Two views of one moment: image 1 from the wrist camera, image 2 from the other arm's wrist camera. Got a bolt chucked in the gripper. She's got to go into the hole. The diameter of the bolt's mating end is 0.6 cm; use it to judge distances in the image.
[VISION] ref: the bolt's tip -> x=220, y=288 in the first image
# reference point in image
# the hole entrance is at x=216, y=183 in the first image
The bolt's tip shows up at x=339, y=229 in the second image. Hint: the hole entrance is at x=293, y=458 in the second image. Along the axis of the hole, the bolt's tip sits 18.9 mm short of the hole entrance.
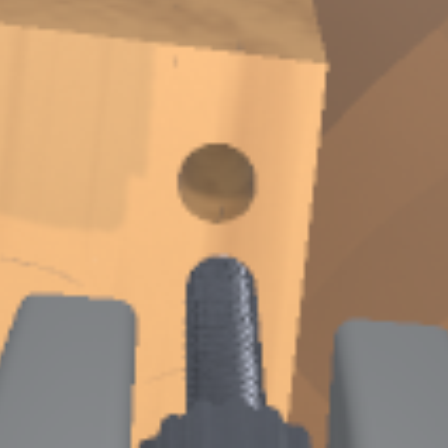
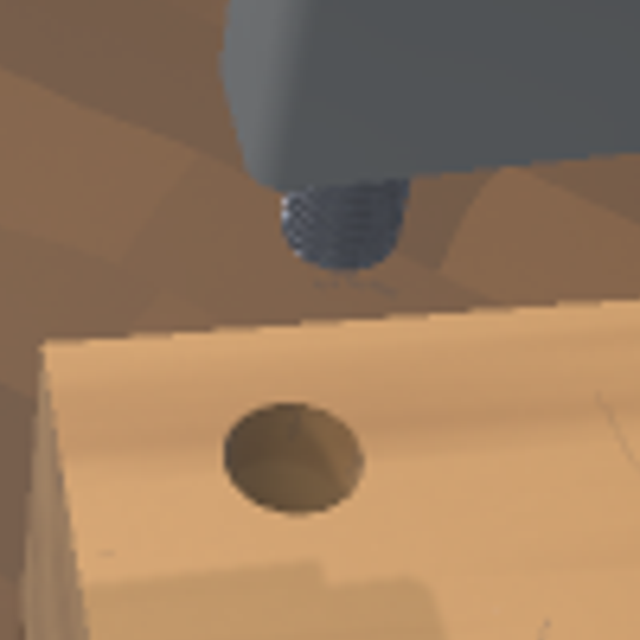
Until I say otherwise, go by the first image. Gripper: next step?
It's lined up and straight, so push it straight in.
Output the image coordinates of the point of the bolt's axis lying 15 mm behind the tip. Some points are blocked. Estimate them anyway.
x=225, y=395
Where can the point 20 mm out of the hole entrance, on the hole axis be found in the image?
x=221, y=292
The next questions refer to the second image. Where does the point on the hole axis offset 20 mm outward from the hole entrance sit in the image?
x=336, y=214
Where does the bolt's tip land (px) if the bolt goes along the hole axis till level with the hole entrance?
x=298, y=458
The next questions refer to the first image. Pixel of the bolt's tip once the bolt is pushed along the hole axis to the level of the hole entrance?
x=216, y=186
